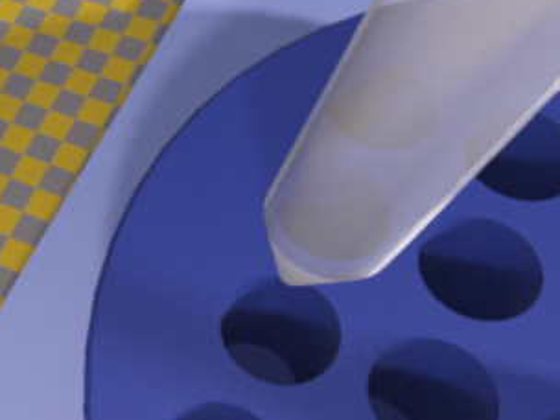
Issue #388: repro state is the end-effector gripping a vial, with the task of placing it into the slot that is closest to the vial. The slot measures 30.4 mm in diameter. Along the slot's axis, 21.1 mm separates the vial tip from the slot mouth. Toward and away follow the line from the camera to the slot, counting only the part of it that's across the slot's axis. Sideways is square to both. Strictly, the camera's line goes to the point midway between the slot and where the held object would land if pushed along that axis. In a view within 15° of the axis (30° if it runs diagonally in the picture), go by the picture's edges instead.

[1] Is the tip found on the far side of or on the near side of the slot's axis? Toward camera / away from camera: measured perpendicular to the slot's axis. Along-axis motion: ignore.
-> Far side
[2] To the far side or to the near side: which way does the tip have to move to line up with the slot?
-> Near side
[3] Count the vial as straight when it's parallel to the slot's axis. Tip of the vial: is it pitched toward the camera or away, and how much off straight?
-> Toward, 4°
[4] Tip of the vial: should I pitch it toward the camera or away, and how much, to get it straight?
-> Away, 4°
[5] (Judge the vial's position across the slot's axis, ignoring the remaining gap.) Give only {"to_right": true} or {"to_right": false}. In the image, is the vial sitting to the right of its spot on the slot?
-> {"to_right": false}
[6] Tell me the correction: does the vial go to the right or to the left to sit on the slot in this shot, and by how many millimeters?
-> To the right, 3.5 millimeters
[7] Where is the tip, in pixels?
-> (292, 272)
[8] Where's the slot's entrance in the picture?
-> (280, 329)
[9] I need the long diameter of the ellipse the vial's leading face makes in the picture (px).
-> 30 px
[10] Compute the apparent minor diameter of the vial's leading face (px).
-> 25 px
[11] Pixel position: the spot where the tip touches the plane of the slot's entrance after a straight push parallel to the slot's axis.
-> (276, 306)
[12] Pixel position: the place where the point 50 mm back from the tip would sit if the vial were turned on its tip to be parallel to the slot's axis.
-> (352, 151)
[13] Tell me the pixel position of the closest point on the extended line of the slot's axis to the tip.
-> (297, 296)
